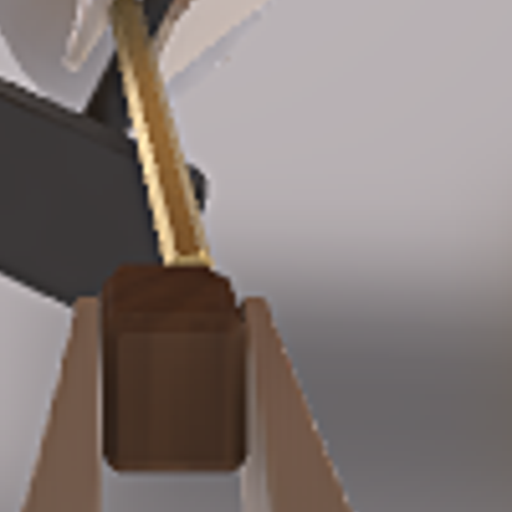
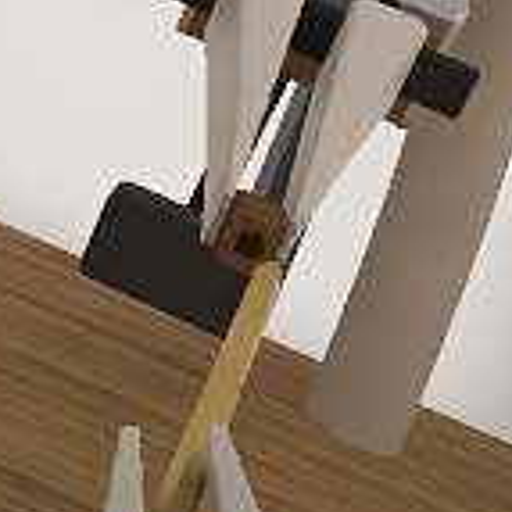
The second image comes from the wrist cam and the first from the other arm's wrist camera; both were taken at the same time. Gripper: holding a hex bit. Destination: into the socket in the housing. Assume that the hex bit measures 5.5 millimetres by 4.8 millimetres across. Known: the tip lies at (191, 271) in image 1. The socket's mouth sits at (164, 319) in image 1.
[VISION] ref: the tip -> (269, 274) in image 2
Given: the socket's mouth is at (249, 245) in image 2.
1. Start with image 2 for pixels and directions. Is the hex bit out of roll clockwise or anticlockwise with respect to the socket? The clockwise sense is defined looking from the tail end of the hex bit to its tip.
Anticlockwise
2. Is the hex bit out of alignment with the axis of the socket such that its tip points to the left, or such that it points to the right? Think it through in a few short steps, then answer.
Tip at (269, 274)
50 mm back along its center line: (212, 414)
If it were straight, that would be at (273, 344)
The difference has a component of 61.5 px to the left
At about 6.84 px/mm, that's 61.5 / 6.84 = 9.0 mm
Its tail end leans asin(9.0 / 50) = 10° that way, so its tip points to the right
=> Right
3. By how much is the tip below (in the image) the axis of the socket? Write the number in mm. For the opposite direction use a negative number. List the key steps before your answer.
Tip at (269, 274), socket at (249, 245)
Gap along the axis ≈ 21.1 mm
Pushed straight in, it lands at (268, 253)
Its miss has a component of 6.8 px toward the bottom of the picture
Scale that way ≈ 4.92 px/mm
Offset = 6.8 / 4.92 = 1.4 mm
=> 1.4
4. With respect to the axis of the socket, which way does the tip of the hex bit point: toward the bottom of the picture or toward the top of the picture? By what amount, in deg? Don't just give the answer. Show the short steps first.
Tip at (269, 274)
50 mm back along its center line: (212, 414)
If it were straight, that would be at (273, 344)
The difference has a component of 76.5 px toward the bottom of the picture
At about 6.83 px/mm, that's 76.5 / 6.83 = 11.2 mm
Its tail end leans asin(11.2 / 50) = 13° that way, so its tip points toward the top of the picture
=> Up, 13°
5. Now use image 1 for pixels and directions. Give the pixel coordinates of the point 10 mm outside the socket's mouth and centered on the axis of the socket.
(160, 294)
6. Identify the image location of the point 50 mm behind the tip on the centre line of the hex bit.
(145, 89)
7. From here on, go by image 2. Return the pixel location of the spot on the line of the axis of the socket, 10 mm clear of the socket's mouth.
(249, 255)
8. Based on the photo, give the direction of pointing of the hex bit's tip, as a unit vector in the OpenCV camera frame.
[0.29, -0.21, 0.93]
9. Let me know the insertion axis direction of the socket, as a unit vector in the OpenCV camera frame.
[0.12, 0.02, 0.99]
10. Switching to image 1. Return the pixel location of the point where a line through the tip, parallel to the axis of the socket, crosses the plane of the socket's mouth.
(202, 321)
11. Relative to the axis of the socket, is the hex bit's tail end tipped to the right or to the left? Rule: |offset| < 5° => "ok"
ok
